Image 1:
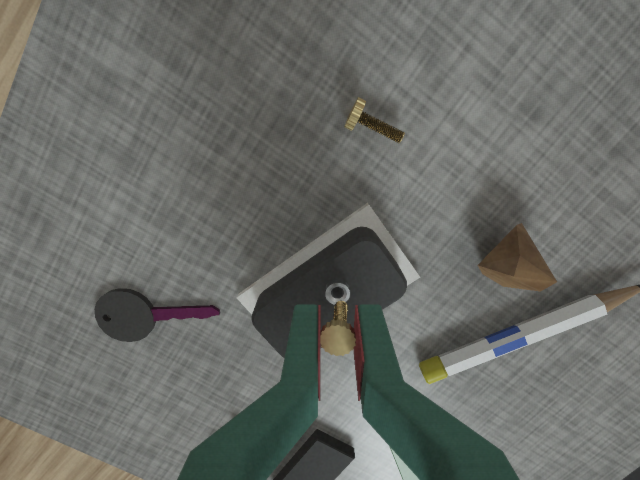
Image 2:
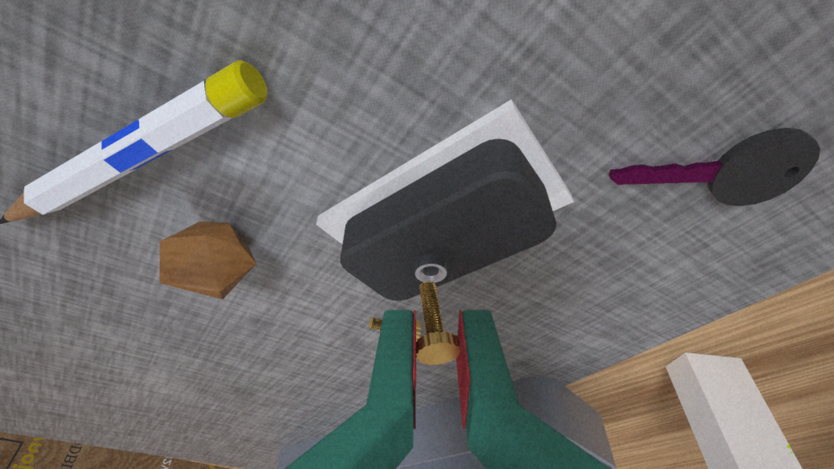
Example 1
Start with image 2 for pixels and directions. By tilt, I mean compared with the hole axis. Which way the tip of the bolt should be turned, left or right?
It should be turned to the right.
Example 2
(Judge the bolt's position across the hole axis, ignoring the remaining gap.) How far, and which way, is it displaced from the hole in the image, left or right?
1.1 mm left
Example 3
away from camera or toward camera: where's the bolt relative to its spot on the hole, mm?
toward camera, 2.0 mm
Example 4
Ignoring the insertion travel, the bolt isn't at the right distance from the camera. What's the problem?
It's too close to the camera.
